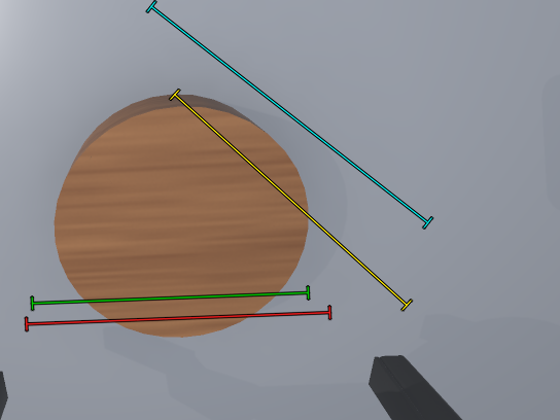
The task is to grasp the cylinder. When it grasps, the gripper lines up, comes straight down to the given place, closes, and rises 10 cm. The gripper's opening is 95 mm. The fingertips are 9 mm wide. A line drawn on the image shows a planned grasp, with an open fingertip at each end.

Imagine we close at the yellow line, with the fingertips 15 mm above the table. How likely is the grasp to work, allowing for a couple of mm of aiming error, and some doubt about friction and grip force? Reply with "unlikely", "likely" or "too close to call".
unlikely
